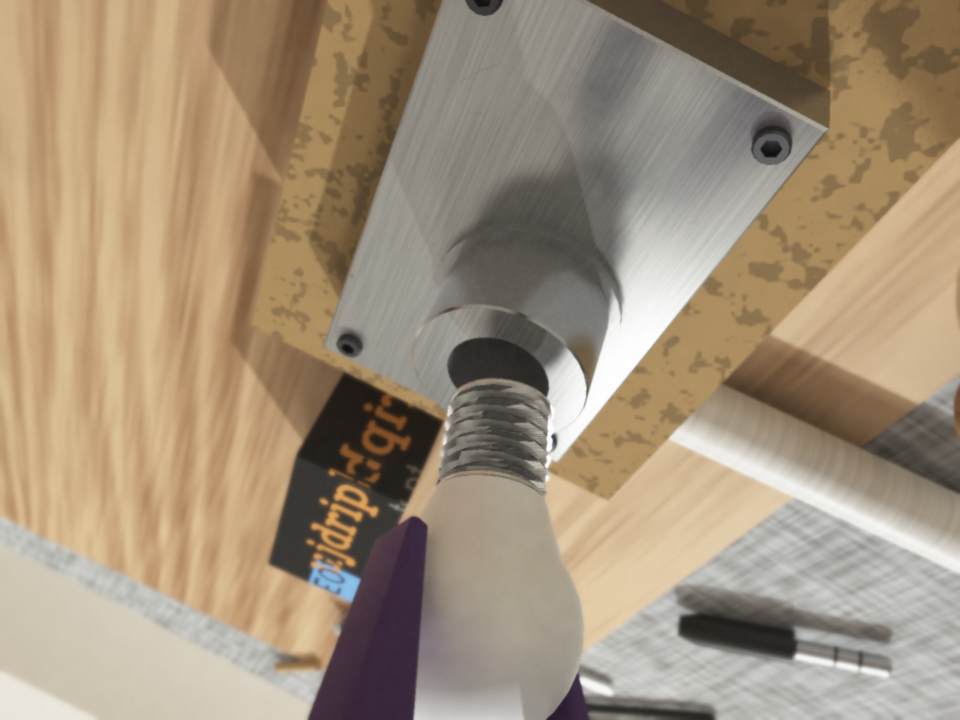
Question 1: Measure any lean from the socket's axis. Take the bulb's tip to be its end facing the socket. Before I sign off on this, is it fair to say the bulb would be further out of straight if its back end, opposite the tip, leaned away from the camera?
Yes

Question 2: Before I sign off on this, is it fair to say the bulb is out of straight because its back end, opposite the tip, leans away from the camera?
Yes

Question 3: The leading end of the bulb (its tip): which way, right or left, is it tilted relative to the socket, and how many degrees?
Left, 12°

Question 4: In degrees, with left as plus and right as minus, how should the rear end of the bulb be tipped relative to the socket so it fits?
+12°

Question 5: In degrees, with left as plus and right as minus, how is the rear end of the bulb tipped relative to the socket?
-12°

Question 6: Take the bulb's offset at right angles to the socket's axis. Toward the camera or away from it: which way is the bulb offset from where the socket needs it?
Toward

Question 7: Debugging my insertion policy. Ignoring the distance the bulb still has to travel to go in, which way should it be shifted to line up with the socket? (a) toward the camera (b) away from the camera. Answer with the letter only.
b

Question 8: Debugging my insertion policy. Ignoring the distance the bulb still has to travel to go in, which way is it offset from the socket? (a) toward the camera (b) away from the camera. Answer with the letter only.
a

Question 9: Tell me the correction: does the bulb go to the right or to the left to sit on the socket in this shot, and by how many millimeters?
To the left, 2.3 millimeters
